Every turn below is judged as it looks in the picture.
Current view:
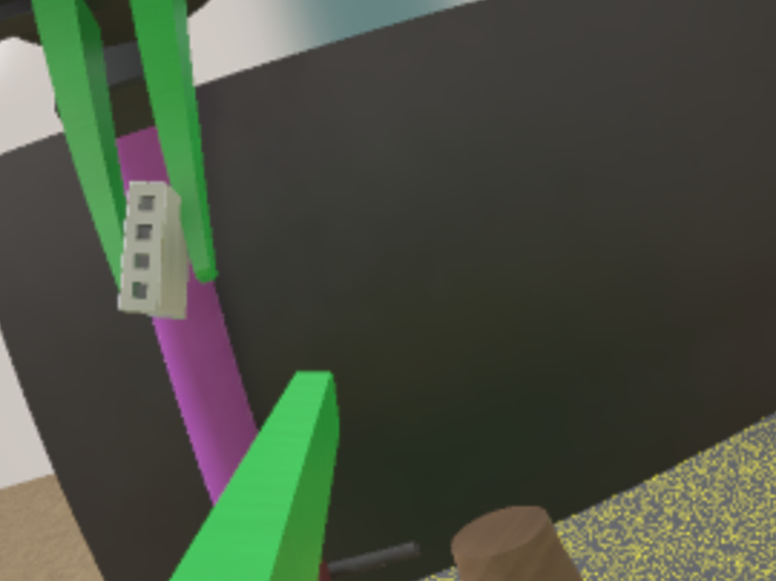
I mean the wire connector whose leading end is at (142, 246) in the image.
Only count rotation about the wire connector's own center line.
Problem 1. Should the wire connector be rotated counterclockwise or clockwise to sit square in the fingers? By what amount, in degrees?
20° counterclockwise
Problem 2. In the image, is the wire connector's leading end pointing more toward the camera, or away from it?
Toward
